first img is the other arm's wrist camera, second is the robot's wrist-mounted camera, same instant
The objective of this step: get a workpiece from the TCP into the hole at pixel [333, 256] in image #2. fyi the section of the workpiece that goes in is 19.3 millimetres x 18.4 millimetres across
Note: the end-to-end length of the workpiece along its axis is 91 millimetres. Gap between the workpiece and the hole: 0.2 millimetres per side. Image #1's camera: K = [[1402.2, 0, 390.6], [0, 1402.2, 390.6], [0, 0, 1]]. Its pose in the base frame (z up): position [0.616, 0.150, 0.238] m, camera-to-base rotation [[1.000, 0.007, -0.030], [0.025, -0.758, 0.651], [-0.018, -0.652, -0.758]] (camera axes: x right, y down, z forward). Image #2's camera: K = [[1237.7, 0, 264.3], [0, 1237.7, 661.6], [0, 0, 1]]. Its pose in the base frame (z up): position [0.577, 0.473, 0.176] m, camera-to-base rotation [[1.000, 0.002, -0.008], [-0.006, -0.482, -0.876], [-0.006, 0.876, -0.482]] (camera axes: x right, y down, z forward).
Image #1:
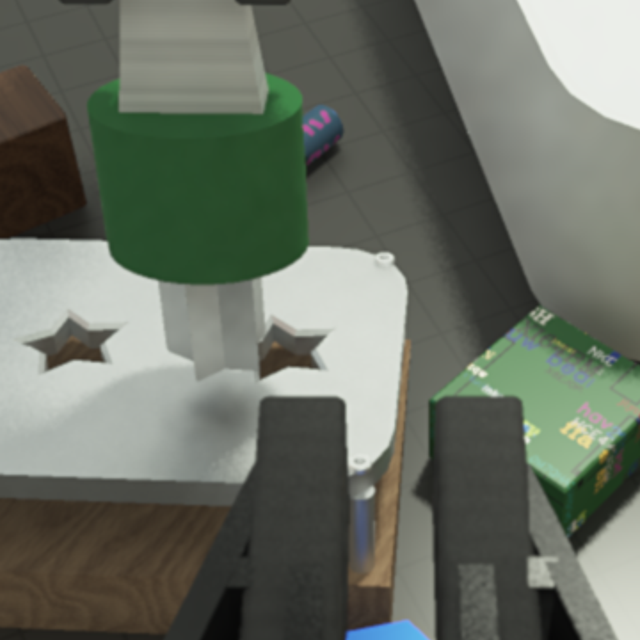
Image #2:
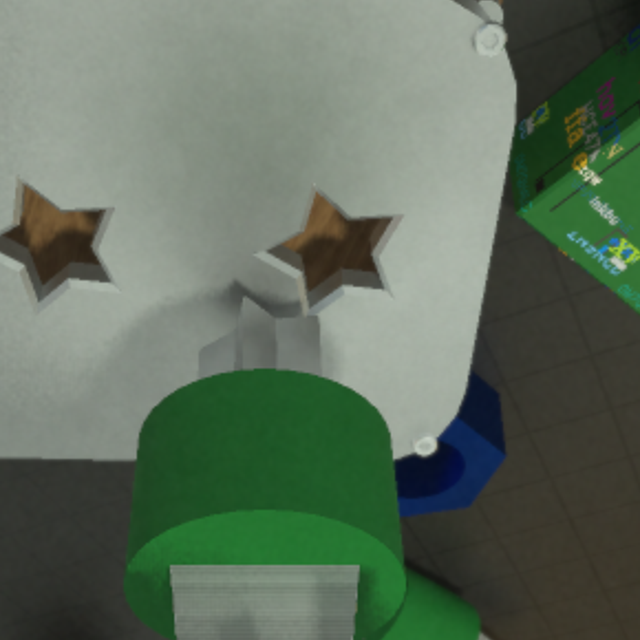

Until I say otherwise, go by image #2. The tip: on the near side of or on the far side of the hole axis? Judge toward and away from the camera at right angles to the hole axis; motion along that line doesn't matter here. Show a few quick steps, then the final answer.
Image #2: tip at (264, 346), hole at (333, 256)
Image #1: tip at (219, 353), hole at (282, 347)
Let g be the gap along the axis, d the offset away from image #2's camera, and s the offset to the right in image #2
s ≈ -11.0 mm
In image #2 it looks 12.4 mm out along the axis: 0.52 g + 0.85 d + 0.05 s = 12.4
In image #1 it looks -0.2 mm out along the axis: 0.81 g - 0.58 d - 0.05 s = -0.2
Solving: g = 6.9 mm, d = 11.0 mm
Answer: far side
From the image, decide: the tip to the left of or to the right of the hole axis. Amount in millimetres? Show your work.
Tip at (264, 346), hole at (333, 256)
Gap along the axis ≈ 6.8 mm
Pushed straight in, it lands at (264, 321)
Its miss has a component of 71.0 px left
Scale that way ≈ 6.44 px/mm
Offset = 71.0 / 6.44 = 11.0 mm
Answer: left, 11.0 mm
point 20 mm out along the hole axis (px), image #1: (276, 262)
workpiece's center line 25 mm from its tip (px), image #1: (208, 240)
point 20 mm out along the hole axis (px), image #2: (339, 333)
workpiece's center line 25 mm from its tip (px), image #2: (264, 451)
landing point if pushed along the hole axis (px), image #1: (222, 381)
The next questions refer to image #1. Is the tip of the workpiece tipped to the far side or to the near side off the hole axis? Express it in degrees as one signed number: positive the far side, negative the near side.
0
